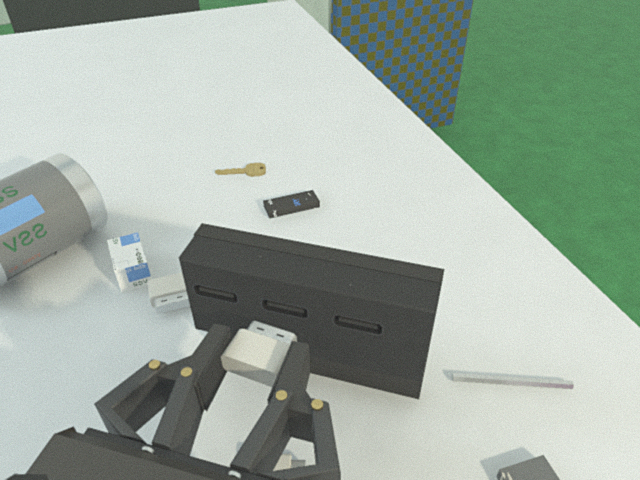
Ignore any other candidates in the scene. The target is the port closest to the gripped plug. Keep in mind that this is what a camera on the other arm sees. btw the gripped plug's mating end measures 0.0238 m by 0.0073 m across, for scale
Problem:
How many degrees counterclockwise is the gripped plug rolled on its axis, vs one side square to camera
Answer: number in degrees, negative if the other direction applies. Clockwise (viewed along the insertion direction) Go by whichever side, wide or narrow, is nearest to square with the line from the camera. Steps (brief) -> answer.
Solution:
Across its leading end, its midline runs from (252, 324) to (296, 339)
Square to the camera, that would run from (253, 318) to (295, 345)
So it's rolled about 24° counterclockwise
So: 24

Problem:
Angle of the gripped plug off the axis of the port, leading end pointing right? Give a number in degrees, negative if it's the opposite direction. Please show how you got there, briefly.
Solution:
Leading end at (274, 331)
20 mm back along its center line: (254, 363)
If it were straight, that would be at (259, 364)
The difference has a component of 5.0 px left
At about 2.21 px/mm, that's 5.0 / 2.21 = 2.3 mm
Its tail end leans asin(2.3 / 20) = 7° that way, so its leading end points right
So: 7
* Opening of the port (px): (284, 308)
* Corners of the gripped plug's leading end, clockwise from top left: (251, 319), (296, 334), (297, 344), (253, 329)
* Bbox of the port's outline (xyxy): [261, 298, 307, 318]
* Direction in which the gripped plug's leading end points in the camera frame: [0.39, -0.60, 0.70]
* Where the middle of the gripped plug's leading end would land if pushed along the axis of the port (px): (285, 307)
